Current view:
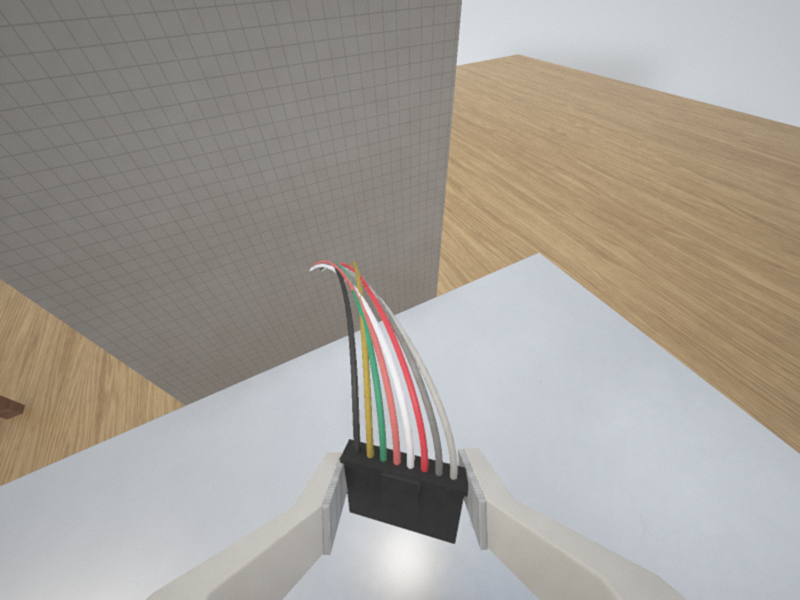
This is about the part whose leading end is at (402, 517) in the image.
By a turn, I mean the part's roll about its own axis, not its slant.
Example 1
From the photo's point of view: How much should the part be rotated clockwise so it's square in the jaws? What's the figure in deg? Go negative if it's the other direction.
-15.9

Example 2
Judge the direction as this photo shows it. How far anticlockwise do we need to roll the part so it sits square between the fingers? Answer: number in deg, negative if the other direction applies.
15.9

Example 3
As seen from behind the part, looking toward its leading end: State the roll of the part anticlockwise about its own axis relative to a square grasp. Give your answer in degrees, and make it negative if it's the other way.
-15.9

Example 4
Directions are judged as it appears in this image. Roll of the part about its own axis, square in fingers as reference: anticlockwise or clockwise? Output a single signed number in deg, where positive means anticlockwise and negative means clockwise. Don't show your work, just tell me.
-15.9
